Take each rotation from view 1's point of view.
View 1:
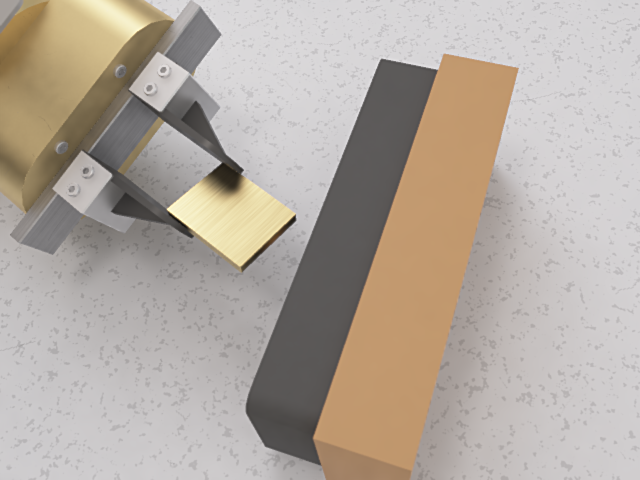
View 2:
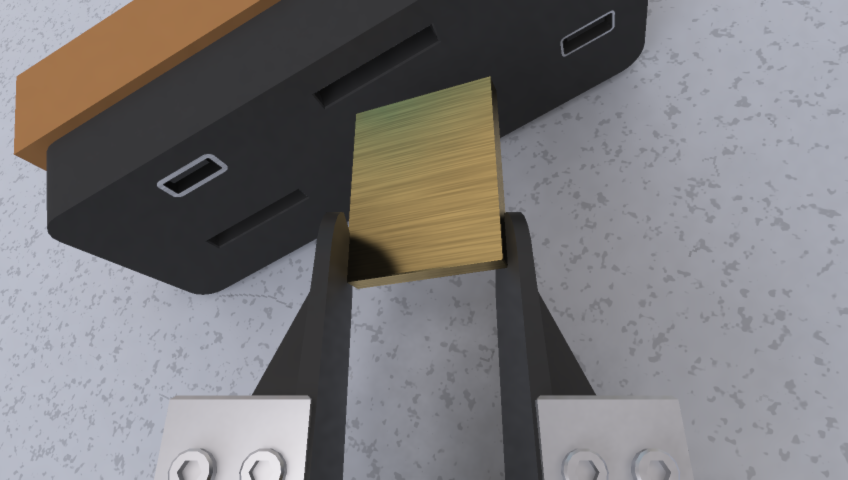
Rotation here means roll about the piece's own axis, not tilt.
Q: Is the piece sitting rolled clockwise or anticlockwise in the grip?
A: Clockwise
